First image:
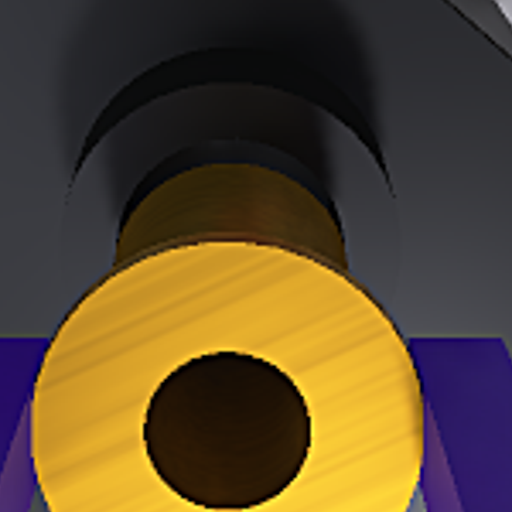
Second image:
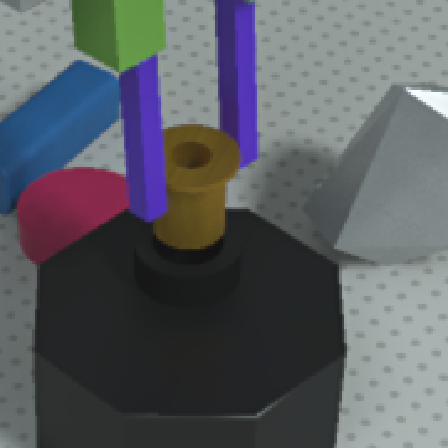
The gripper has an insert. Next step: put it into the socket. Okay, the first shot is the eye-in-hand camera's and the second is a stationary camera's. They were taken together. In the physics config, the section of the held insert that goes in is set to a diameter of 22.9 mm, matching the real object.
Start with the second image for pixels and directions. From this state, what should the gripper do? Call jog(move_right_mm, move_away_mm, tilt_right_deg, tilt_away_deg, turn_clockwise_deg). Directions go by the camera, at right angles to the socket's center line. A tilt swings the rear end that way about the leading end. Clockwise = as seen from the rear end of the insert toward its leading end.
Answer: jog(0.0, -0.1, 0, 0, 0)
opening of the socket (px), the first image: (230, 249)
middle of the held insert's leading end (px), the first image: (230, 276)
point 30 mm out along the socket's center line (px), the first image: (228, 401)
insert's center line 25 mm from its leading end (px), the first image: (228, 411)
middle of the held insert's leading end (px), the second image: (188, 225)
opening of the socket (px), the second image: (188, 241)
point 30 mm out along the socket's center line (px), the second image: (190, 166)
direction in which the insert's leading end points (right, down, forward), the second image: [0.04, 0.65, 0.76]
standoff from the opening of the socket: 6.5 mm
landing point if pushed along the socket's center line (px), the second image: (188, 241)
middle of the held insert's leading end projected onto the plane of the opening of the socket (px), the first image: (231, 249)
